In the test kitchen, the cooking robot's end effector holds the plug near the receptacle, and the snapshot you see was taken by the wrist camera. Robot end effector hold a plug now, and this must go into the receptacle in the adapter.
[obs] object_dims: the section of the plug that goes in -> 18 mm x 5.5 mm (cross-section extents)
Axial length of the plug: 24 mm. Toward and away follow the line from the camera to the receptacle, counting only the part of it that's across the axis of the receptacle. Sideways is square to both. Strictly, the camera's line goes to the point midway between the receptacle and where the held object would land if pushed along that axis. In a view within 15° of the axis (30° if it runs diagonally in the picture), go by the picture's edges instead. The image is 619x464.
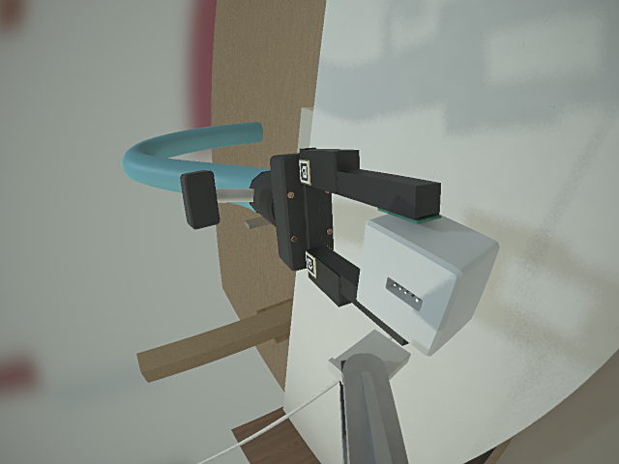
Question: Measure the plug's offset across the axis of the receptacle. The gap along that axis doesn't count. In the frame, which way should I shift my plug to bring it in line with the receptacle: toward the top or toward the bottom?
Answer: top
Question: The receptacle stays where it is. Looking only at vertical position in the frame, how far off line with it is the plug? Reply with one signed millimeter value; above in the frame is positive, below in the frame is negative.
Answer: -14.4 mm
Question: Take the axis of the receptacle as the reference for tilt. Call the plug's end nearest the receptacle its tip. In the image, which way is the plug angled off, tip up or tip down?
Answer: Tip up
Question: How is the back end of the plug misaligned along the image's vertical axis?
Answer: Tilted down
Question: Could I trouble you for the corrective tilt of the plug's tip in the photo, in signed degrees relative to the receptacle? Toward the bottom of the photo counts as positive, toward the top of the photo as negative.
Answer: +6°
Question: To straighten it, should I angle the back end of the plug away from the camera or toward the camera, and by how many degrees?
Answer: Away from the camera, 3 degrees
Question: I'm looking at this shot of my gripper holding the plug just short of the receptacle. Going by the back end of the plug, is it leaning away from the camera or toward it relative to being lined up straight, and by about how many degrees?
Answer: Toward the camera, 3°
